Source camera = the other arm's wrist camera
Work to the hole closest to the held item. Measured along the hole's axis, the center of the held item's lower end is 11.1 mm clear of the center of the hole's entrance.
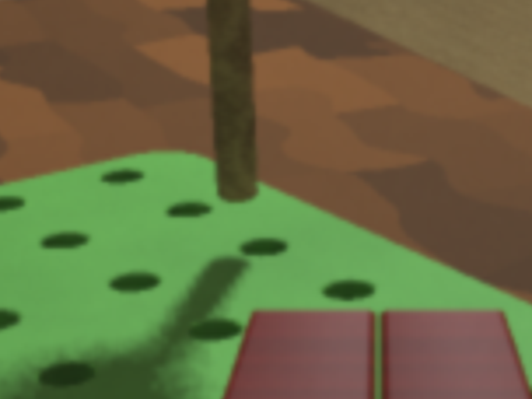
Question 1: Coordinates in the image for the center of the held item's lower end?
[237, 194]
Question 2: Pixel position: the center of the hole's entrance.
[263, 246]
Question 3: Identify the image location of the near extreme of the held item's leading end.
[237, 202]
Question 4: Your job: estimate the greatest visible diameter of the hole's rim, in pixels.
48 px
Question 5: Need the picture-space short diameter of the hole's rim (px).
17 px
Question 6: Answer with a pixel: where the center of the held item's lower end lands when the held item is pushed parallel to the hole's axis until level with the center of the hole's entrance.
[240, 249]
